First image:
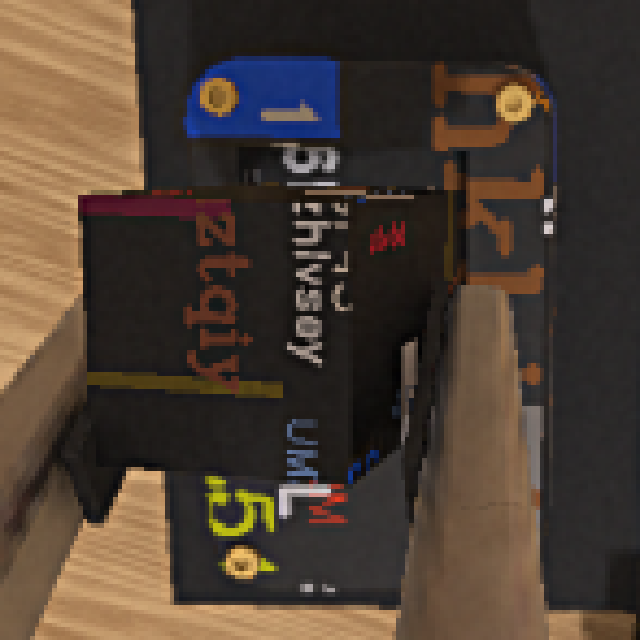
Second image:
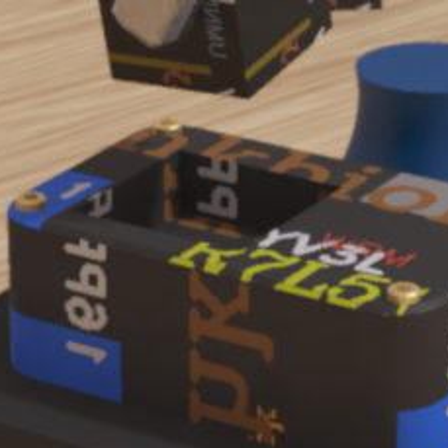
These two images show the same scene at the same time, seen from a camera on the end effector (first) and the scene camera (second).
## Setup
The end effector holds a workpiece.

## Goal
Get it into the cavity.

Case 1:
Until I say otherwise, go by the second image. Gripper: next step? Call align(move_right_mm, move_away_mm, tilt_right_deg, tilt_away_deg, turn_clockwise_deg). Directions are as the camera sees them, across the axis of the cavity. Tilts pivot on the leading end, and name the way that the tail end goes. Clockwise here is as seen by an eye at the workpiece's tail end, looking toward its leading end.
align(-2.3, -3.9, 8, 6, 0)
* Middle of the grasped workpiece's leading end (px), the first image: (355, 292)
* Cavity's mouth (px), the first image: (355, 261)
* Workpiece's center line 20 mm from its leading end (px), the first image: (290, 314)
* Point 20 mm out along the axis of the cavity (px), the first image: (326, 286)
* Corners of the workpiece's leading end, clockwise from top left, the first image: (253, 182), (459, 189), (457, 401), (257, 389)
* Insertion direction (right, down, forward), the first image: [-0.01, -0.24, 0.97]
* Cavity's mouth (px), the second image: (208, 198)
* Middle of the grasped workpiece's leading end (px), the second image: (222, 54)
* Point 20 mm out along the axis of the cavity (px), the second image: (208, 85)
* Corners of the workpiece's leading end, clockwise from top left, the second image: (111, 80), (197, 10), (333, 28), (249, 100)
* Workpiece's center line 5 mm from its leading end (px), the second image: (218, 26)
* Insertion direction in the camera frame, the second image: [0.02, 0.88, 0.47]
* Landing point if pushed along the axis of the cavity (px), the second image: (222, 189)
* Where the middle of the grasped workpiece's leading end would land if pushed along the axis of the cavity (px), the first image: (386, 261)
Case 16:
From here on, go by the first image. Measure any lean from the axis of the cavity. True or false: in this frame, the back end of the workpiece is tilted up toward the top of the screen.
True
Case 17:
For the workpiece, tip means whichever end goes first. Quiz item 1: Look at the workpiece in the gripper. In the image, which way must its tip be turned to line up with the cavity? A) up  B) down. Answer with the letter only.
A
